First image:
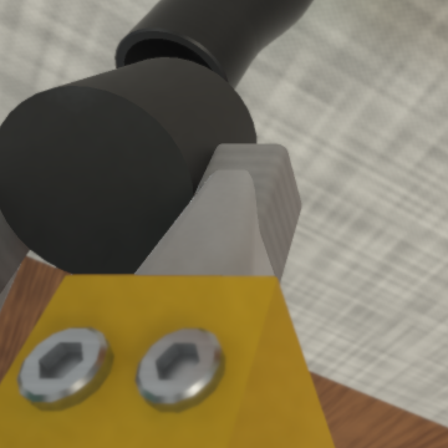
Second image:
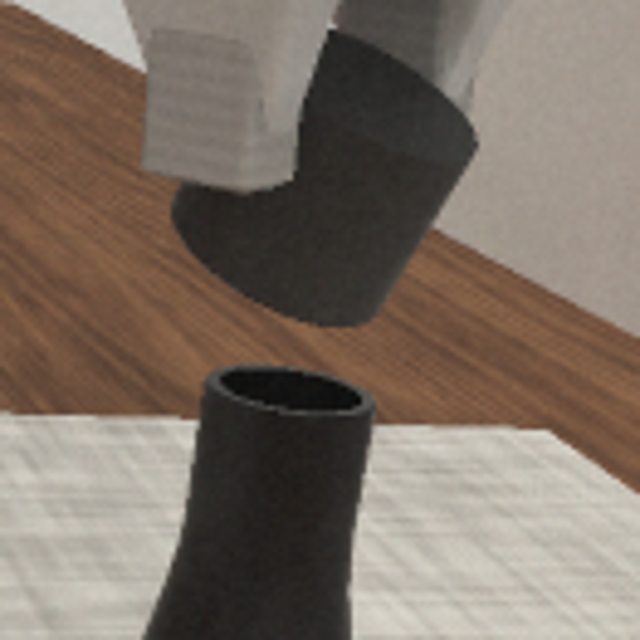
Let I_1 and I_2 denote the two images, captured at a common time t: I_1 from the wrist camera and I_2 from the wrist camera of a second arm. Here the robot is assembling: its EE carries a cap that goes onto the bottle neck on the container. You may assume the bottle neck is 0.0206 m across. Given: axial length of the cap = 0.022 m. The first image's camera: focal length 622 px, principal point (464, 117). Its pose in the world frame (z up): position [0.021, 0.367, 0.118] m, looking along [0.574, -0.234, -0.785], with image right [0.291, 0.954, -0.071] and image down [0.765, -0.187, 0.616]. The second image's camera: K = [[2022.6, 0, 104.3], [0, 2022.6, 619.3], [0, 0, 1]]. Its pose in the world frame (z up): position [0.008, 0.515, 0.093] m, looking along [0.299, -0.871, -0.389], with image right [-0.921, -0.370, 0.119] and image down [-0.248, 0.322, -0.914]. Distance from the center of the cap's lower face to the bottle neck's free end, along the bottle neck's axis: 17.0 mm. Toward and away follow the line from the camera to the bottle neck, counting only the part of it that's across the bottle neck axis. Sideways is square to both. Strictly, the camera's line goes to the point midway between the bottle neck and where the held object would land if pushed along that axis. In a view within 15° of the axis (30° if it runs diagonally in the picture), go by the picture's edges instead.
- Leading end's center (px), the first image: (177, 138)
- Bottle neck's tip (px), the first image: (171, 78)
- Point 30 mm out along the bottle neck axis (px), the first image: (79, 196)
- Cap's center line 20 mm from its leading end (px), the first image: (99, 183)
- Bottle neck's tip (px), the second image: (291, 389)
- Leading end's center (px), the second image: (275, 256)
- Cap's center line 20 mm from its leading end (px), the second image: (362, 101)
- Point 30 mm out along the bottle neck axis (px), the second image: (332, 132)
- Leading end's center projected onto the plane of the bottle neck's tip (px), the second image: (252, 402)
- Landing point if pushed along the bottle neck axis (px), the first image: (218, 77)
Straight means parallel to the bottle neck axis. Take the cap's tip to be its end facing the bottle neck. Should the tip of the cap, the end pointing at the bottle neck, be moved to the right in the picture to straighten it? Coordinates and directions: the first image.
No
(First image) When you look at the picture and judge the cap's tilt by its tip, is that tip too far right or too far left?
The tip is too far right.
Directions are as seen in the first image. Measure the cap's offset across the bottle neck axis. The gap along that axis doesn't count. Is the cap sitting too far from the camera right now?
No
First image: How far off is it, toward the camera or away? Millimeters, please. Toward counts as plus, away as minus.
+6.2 mm
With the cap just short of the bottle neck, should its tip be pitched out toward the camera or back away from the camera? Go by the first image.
Out toward the camera
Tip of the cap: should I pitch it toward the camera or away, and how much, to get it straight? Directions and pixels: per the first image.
Toward, 18°
